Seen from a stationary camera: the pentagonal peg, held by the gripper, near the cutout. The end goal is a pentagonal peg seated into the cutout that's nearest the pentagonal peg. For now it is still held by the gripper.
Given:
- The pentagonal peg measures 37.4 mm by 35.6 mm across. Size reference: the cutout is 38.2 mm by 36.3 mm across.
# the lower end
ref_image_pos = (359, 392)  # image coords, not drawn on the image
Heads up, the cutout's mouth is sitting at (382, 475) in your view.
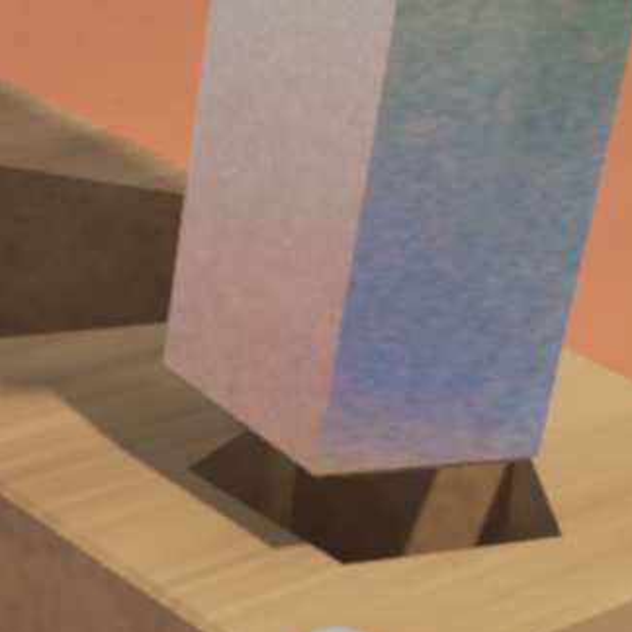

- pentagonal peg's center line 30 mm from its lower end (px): (410, 110)
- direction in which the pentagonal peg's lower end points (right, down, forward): [-0.11, 0.85, 0.51]
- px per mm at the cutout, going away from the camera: 4.4
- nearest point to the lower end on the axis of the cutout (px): (393, 383)
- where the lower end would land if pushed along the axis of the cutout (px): (349, 484)
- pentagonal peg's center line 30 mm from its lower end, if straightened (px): (391, 101)
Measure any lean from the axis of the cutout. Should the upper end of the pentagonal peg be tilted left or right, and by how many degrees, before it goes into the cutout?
Left, 3 degrees
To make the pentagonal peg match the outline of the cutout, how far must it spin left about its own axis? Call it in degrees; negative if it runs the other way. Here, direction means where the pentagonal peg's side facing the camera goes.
-1
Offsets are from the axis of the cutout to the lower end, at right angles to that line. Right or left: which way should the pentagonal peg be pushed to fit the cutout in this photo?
It should be pushed to the right.
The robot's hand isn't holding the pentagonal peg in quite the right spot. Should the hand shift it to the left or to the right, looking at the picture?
It should shift it to the right.
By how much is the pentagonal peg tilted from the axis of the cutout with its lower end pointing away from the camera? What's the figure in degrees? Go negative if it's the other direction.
4
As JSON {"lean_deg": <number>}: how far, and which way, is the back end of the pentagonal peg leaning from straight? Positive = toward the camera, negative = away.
{"lean_deg": 4}
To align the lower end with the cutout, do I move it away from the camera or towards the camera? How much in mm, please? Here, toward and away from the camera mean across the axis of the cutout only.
away, 3 mm
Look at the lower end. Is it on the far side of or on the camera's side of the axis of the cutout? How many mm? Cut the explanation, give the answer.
camera's side, 3 mm
